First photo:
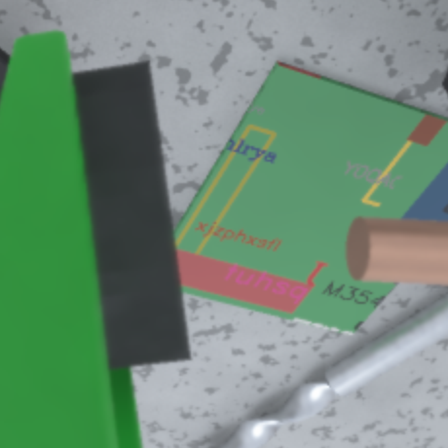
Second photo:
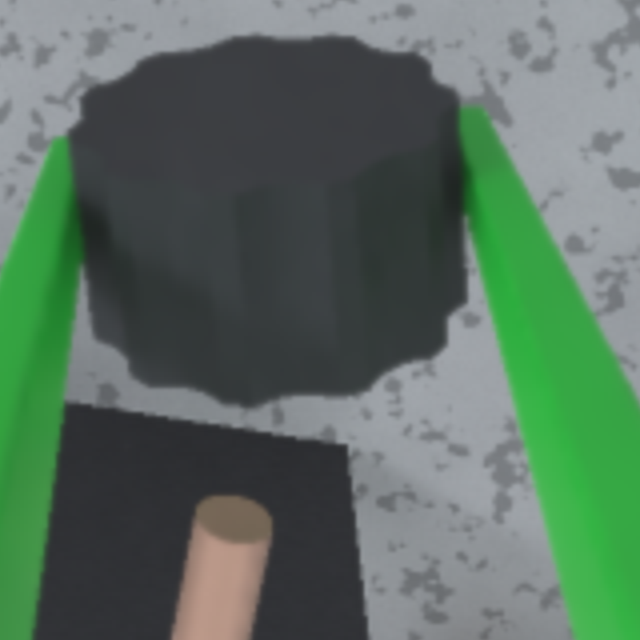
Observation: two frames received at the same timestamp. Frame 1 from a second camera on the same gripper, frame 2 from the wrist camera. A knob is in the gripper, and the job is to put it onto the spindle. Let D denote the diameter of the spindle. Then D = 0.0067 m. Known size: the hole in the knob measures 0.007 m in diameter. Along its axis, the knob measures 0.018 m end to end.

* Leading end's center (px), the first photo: [170, 209]
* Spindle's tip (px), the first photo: [357, 248]
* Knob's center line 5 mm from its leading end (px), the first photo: [124, 215]
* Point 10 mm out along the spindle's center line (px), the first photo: [263, 243]
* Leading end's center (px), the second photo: [277, 300]
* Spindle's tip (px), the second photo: [234, 519]
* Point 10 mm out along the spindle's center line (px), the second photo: [253, 421]
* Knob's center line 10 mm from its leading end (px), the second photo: [267, 195]
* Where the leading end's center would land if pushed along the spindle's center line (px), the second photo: [239, 491]
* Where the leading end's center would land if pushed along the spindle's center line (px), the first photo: [349, 219]
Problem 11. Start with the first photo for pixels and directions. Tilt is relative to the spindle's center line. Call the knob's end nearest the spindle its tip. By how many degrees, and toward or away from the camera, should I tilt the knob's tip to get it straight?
9.6 degrees, away from the camera.
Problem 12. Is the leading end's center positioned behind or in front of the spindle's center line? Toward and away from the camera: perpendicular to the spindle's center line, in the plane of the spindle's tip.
Behind
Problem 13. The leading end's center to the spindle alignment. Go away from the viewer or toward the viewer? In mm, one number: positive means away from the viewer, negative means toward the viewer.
-2.7
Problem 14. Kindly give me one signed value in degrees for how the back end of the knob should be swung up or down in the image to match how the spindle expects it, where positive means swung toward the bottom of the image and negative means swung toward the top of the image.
-10.7°
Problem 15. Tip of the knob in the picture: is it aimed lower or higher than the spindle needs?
higher
